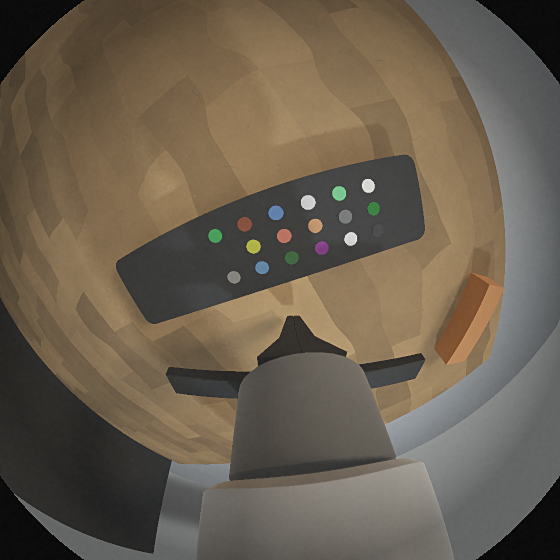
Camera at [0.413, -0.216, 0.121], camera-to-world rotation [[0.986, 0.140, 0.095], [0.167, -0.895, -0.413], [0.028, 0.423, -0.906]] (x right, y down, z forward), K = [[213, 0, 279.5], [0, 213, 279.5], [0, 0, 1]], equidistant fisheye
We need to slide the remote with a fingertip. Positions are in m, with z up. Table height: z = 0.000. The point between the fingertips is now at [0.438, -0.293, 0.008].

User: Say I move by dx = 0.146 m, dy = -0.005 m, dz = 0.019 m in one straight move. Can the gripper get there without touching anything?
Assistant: Yes

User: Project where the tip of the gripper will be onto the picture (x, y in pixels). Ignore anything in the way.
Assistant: [453, 345]
